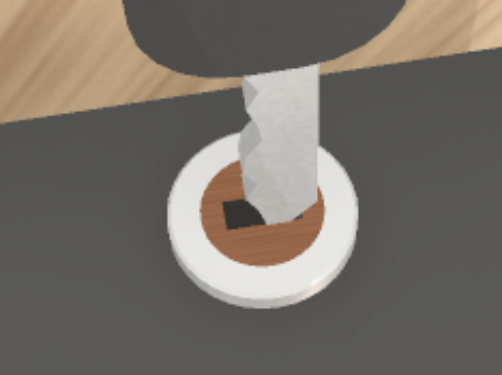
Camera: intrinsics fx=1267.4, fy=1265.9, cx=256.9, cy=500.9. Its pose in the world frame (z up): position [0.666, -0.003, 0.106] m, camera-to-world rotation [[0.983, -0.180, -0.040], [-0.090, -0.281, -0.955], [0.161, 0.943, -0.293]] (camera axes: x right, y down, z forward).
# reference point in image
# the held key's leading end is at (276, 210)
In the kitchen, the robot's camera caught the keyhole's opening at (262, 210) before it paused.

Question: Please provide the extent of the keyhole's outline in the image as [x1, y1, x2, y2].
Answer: [221, 190, 303, 230]
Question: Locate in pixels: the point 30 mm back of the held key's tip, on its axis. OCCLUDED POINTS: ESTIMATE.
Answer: (267, 8)
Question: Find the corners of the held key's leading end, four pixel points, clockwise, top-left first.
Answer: (263, 200), (285, 196), (290, 221), (267, 224)
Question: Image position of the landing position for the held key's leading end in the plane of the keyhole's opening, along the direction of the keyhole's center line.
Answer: (277, 266)
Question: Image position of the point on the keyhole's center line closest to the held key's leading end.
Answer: (260, 150)
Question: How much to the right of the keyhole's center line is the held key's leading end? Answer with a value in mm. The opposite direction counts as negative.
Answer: 1.5
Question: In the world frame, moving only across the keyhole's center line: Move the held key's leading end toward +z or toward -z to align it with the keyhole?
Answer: -z
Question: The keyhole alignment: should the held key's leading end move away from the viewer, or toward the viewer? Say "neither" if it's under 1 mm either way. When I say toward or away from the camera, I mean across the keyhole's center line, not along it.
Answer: away
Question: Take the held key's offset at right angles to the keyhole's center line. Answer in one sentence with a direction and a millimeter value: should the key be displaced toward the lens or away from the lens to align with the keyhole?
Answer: It should be displaced 6.8 mm away from the lens.
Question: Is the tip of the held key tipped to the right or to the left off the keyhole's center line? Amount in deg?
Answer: right, 1.0°
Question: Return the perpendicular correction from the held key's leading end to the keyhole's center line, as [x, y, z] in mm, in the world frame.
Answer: [-0.5, 0.0, -6.9]
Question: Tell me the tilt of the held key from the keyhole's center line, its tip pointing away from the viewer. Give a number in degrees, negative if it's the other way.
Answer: 0.0
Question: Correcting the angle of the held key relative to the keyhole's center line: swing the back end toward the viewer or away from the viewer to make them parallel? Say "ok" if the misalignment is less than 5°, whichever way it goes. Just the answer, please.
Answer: ok
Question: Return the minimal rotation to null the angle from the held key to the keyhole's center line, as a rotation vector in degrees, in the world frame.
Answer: [0, 0, -1]
